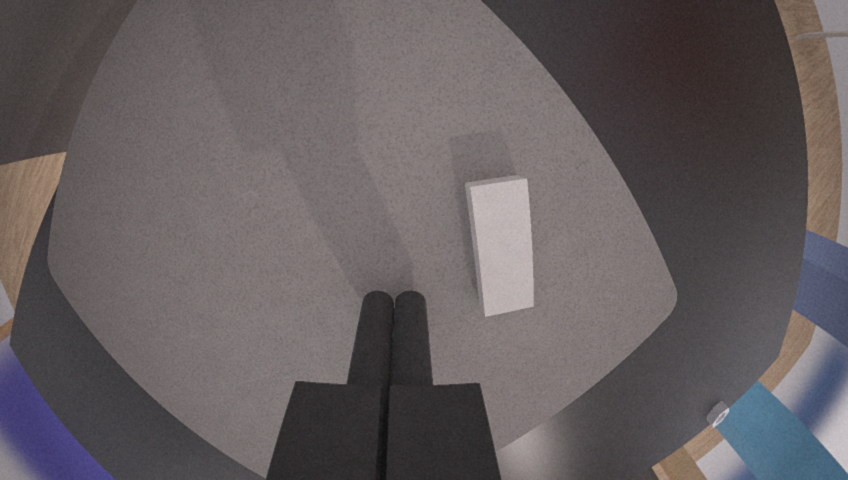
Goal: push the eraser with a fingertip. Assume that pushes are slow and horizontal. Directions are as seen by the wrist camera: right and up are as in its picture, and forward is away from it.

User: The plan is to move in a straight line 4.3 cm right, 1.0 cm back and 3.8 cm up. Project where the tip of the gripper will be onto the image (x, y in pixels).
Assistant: [504, 218]

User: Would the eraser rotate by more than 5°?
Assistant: Yes

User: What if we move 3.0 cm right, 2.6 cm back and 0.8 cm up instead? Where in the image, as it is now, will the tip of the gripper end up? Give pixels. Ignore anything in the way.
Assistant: [478, 304]

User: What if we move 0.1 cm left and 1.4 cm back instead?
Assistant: [388, 318]
